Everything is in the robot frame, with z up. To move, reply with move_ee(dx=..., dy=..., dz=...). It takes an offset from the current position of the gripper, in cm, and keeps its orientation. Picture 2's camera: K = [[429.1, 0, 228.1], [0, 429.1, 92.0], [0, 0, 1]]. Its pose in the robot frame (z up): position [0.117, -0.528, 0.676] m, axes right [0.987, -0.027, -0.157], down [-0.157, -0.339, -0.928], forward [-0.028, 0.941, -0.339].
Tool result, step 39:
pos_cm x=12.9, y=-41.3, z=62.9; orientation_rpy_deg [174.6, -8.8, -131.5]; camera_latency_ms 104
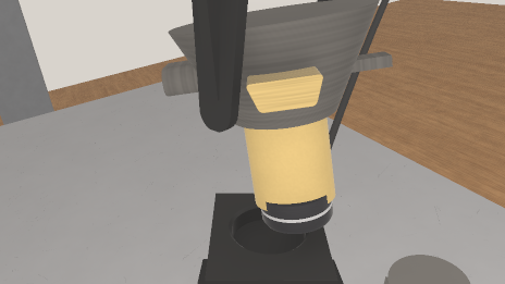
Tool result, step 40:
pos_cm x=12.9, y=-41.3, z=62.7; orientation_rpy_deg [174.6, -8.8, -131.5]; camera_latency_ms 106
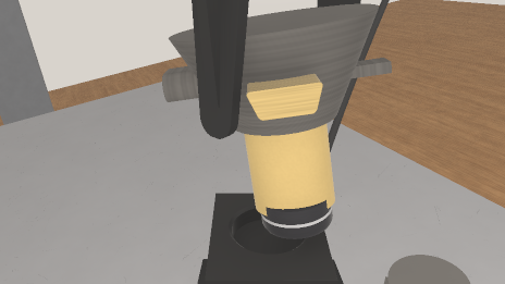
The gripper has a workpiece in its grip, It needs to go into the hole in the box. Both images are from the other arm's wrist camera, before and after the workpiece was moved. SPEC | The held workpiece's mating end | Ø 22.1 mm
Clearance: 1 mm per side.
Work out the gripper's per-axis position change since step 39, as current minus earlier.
x=0.0, y=0.0, z=-0.2
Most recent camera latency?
106 ms
